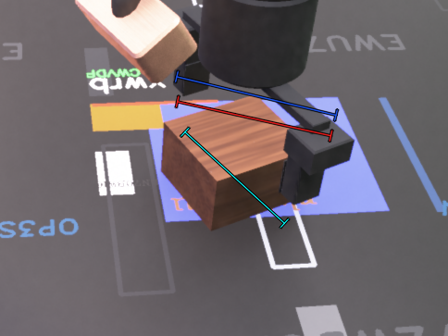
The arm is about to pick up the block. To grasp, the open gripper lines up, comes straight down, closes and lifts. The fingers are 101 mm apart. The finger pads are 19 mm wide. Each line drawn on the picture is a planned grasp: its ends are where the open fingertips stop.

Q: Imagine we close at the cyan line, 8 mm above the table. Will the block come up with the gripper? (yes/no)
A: yes
